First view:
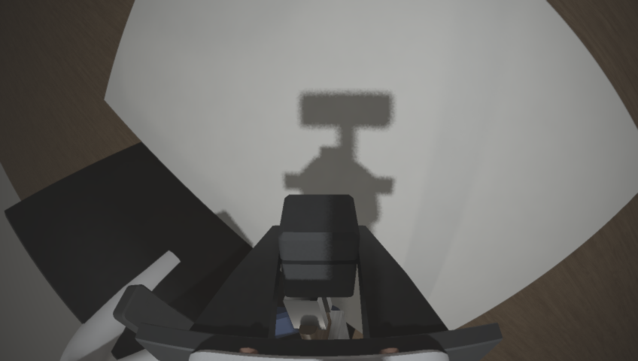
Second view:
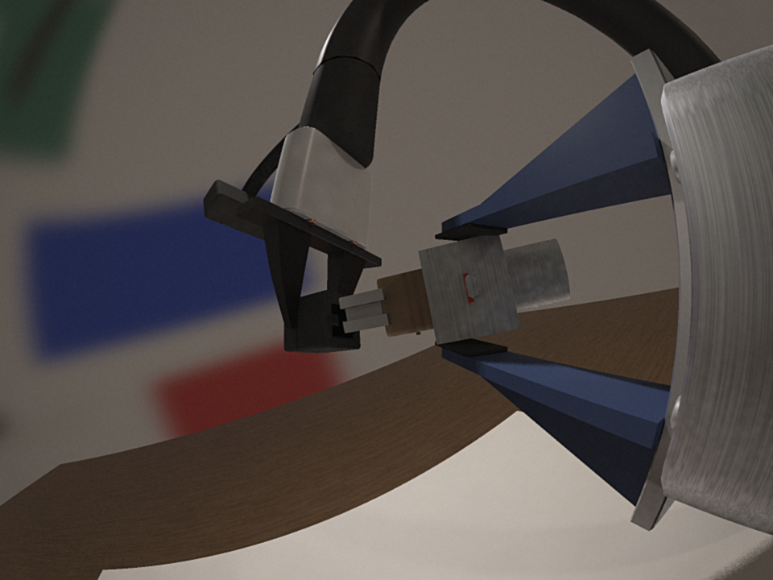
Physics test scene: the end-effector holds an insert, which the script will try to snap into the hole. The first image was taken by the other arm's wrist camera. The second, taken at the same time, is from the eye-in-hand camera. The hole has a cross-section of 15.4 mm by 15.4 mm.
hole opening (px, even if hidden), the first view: [319, 273]
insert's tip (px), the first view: [304, 287]
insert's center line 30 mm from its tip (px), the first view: [317, 328]
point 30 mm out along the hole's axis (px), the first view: [319, 315]
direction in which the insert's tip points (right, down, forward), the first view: [-0.18, -0.88, -0.43]
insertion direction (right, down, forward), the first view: [0.00, -0.87, -0.49]
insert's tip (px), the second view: [349, 315]
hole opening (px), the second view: [343, 320]
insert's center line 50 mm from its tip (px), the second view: [460, 291]
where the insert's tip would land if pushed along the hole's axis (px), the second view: [335, 317]
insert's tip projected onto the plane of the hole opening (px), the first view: [303, 274]

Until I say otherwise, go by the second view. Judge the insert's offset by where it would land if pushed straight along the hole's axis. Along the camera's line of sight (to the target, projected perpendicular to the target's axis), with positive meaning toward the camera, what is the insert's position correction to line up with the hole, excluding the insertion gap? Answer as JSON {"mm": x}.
{"mm": -5.9}

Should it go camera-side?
No.

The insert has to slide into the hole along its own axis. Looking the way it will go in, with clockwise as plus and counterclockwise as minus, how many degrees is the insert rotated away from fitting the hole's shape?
-11°

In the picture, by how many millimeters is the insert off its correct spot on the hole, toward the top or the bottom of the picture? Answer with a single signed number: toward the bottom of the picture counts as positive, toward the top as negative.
-2.2 mm

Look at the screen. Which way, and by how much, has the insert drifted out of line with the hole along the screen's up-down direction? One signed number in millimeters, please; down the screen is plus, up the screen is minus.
-2.2 mm

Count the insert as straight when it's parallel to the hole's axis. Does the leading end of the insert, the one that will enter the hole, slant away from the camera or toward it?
toward

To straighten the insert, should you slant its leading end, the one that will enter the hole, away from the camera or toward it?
away
